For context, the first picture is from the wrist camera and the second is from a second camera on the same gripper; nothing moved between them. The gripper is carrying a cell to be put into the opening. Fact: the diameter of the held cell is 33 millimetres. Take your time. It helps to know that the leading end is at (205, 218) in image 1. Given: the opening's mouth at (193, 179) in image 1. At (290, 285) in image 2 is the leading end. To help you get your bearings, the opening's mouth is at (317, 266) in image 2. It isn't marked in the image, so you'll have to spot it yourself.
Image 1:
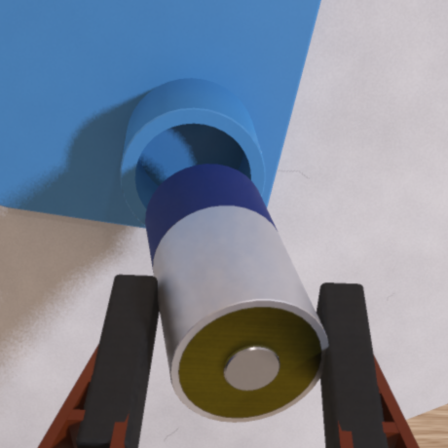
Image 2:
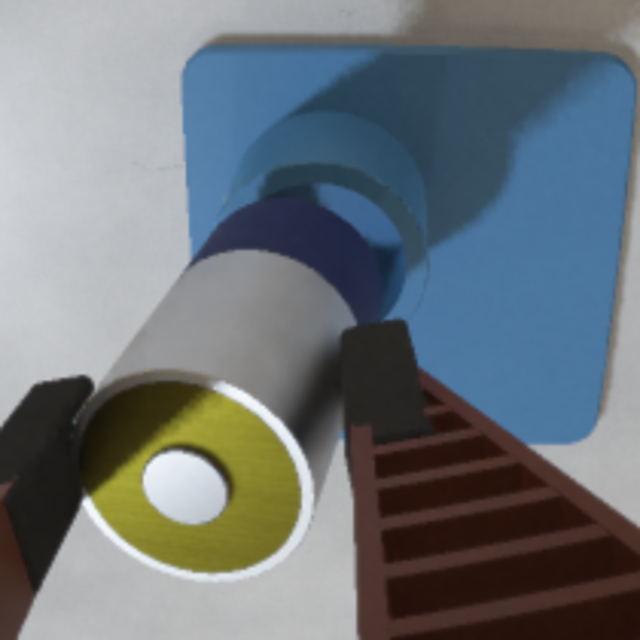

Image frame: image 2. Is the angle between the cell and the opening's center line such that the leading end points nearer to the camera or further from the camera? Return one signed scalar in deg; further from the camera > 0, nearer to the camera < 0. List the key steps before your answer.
Leading end at (290, 285)
50 mm back along its center line: (211, 437)
If it were straight, that would be at (255, 451)
The difference has a component of 3.0 px nearer to the camera
At about 5.96 px/mm, that's 3.0 / 5.96 = 0.5 mm
Its tail end leans asin(0.5 / 50) = 1° that way, so its leading end points further from the camera
Final answer: 1

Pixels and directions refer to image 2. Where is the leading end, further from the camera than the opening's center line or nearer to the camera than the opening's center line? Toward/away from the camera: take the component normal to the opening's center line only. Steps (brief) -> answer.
Image 2: leading end at (290, 285), opening at (317, 266)
Image 1: leading end at (205, 218), opening at (193, 179)
Let g be the gap along the axis, d the offset away from image 2's camera, and s the offset to the right in image 2
s ≈ -4.2 mm
In image 2 it looks 4.1 mm out along the axis: 0.44 g + 0.9 d + 0.02 s = 4.1
In image 1 it looks 10.7 mm out along the axis: 0.4 g - 0.84 d - 0.37 s = 10.7
Solving: g = 16.1 mm, d = -3.2 mm
Final answer: Nearer

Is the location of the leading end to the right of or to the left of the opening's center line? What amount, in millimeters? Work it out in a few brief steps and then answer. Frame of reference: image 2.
Leading end at (290, 285), opening at (317, 266)
Gap along the axis ≈ 16.2 mm
Pushed straight in, it lands at (298, 247)
Its miss has a component of 22.2 px to the left
Scale that way ≈ 5.29 px/mm
Offset = 22.2 / 5.29 = 4.2 mm
Final answer: 4.2 mm left
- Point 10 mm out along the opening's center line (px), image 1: (194, 193)
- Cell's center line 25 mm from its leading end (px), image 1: (220, 268)
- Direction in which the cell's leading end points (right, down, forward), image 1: [-0.19, -0.56, 0.81]
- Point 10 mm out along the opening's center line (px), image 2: (313, 290)
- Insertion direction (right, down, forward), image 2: [0.08, -0.43, 0.90]
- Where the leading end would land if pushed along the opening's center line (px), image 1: (203, 193)

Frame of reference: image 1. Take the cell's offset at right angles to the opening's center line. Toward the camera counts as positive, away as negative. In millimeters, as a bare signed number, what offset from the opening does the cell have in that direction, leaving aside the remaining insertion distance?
-4.7

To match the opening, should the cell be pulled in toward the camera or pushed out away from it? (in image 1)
Pulled in
